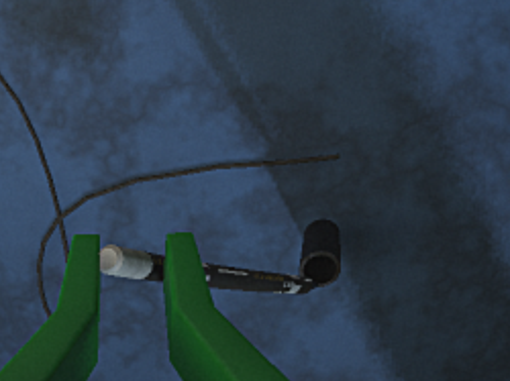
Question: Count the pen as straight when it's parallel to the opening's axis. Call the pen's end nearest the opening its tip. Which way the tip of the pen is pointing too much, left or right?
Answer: It points too much to the right.
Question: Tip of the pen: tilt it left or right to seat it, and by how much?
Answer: Left by 19°
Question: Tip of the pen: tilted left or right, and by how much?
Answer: Right by 19°
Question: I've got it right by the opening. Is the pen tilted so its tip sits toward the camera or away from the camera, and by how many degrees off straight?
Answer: Tip away from the camera, 25°
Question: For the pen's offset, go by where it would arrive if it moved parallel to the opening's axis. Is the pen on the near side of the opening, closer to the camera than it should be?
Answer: No
